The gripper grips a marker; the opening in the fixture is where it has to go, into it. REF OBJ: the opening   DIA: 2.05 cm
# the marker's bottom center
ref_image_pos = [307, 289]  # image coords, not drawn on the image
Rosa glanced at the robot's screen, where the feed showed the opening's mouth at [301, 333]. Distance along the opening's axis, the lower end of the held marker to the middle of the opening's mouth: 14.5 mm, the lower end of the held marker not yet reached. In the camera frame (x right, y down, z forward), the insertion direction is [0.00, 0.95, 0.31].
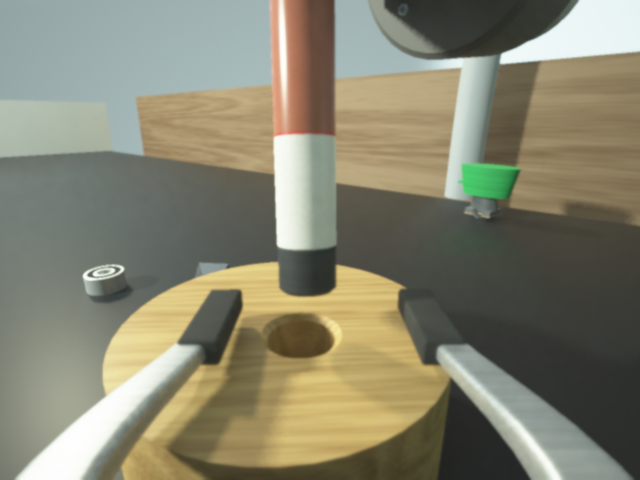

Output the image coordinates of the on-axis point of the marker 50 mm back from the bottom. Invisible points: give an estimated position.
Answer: [304, 108]
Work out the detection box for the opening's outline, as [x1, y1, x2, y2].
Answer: [267, 315, 335, 354]
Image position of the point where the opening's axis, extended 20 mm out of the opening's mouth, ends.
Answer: [300, 272]
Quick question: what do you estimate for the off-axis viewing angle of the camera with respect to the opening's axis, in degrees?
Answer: 57.0°
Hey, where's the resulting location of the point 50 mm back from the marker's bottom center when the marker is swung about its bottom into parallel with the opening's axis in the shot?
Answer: [306, 105]
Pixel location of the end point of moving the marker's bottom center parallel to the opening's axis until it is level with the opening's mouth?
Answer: [308, 332]
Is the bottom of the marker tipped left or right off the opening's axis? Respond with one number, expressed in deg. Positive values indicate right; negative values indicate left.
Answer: 0.5
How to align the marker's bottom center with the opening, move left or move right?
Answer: Left
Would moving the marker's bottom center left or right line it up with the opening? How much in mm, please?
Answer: Left, 2.0 mm
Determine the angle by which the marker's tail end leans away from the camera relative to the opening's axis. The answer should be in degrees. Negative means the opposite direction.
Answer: 8.8
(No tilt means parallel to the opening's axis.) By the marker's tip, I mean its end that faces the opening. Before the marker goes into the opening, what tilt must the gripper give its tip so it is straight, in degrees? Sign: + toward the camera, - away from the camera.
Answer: -8.8°
